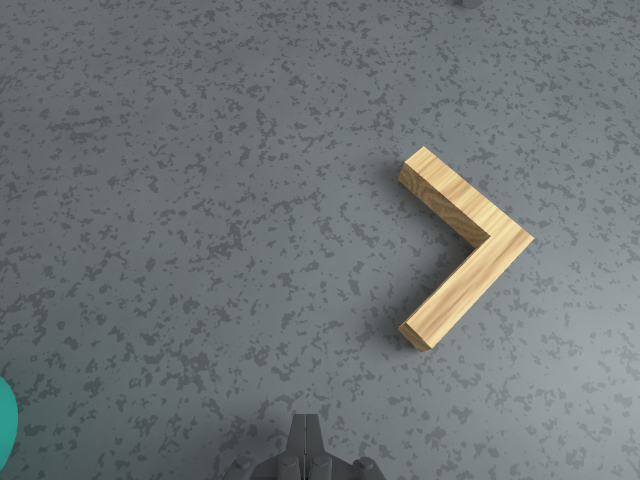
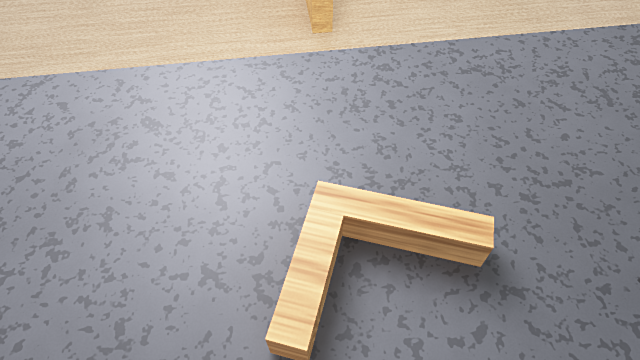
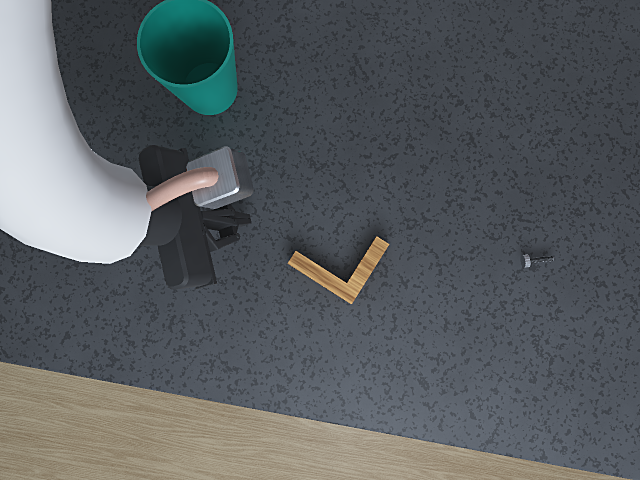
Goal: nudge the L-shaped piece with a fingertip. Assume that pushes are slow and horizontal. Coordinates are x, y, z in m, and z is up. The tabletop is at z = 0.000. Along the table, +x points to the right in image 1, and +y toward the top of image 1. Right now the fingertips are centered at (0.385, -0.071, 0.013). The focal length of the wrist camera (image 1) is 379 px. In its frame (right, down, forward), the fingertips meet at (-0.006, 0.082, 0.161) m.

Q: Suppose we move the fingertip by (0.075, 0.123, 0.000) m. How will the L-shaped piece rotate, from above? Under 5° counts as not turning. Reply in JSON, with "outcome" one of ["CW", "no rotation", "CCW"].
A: {"outcome": "CW"}
